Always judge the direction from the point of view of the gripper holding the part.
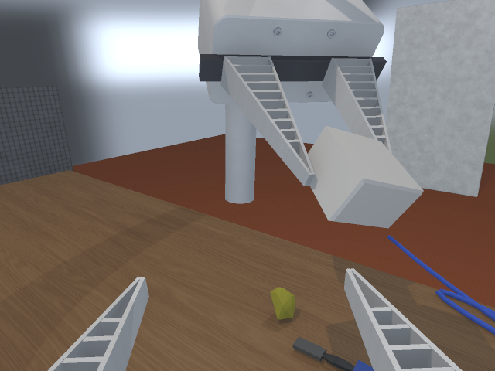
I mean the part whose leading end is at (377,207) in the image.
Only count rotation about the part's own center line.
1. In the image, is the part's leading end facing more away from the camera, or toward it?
Toward
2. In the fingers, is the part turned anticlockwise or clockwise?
Anticlockwise
